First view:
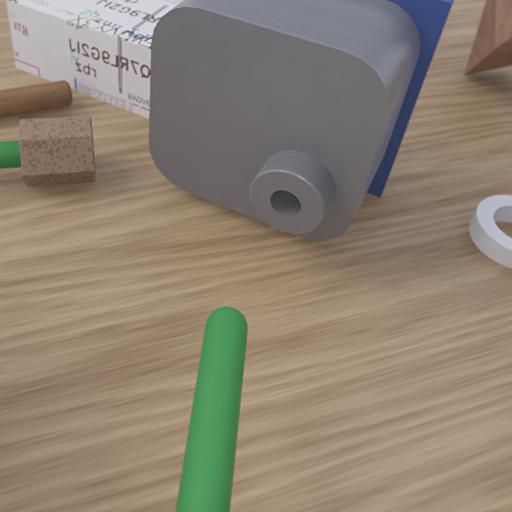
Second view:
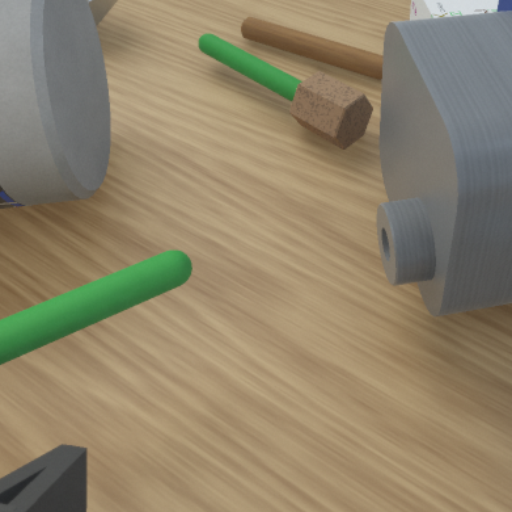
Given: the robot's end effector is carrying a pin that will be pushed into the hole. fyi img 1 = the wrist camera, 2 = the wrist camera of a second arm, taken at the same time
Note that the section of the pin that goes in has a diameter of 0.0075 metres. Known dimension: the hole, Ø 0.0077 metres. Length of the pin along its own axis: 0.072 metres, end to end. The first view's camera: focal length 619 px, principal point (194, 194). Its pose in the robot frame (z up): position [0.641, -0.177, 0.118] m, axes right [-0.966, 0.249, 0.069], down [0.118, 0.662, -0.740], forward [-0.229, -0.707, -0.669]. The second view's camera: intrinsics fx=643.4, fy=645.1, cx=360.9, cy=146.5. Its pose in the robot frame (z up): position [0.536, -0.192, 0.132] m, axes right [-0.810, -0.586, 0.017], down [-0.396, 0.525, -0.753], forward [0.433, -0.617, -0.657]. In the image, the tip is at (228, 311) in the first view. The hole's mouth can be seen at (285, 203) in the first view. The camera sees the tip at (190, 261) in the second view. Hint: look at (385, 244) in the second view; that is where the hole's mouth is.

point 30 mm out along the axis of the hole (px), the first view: (232, 289)
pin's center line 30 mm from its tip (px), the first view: (206, 479)
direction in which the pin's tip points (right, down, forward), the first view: [0.15, -0.66, 0.73]
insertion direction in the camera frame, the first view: [0.46, -0.57, 0.68]
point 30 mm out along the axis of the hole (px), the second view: (252, 265)
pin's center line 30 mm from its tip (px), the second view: (34, 327)
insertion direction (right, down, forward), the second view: [0.98, -0.13, 0.17]
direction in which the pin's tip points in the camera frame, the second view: [0.85, -0.34, 0.39]
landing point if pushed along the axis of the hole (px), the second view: (391, 230)
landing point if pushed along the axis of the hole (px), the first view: (307, 180)

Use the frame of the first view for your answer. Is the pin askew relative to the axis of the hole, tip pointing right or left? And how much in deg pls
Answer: left, 18.8°

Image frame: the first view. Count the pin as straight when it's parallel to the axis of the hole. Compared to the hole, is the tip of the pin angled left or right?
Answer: Left.

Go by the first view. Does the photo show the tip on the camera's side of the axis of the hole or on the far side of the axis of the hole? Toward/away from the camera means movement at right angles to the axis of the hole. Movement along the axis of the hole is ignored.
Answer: camera's side

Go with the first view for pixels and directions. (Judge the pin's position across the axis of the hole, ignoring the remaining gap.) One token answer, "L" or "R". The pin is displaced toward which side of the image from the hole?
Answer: R
